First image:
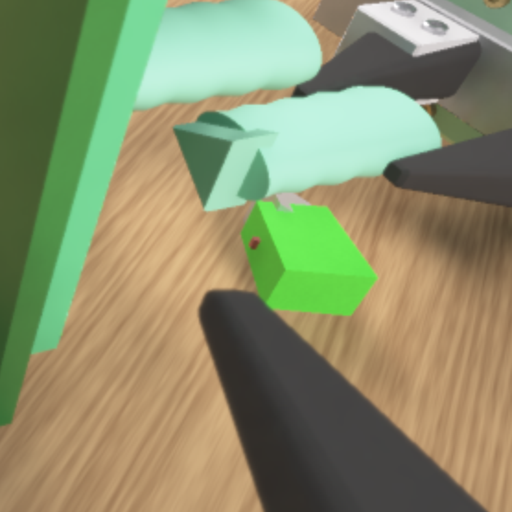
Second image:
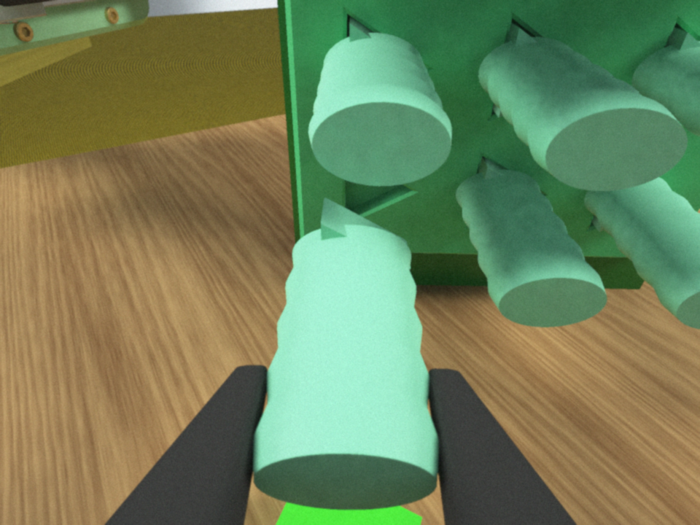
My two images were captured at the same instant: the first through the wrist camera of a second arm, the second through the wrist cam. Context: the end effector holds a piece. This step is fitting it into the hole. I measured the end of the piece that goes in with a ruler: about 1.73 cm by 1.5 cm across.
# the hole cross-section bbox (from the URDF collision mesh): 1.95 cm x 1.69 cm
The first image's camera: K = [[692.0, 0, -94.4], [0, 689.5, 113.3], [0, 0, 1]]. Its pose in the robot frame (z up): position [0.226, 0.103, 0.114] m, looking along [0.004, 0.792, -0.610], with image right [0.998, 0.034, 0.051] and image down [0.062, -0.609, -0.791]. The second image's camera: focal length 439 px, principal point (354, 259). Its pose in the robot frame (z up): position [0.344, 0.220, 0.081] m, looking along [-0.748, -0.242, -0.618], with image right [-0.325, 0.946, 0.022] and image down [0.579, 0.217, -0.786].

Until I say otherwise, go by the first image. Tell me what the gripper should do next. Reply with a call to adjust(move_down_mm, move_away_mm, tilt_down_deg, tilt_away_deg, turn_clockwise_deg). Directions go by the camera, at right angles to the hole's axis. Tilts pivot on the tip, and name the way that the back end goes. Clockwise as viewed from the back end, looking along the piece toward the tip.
adjust(1.8, 7.4, 0, 1, 0)
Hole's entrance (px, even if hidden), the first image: (39, 199)
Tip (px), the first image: (201, 159)
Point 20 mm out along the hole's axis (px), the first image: (135, 181)
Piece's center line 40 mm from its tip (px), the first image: (376, 127)
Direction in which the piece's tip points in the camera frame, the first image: [-0.96, 0.14, -0.24]
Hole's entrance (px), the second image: (367, 190)
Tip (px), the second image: (352, 237)
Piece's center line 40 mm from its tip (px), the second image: (346, 439)
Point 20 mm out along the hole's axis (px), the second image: (369, 237)
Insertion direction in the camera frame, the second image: [0.01, -0.62, 0.79]
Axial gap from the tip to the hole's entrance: 2.96 cm
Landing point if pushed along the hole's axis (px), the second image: (353, 165)
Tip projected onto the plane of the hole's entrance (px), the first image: (54, 186)
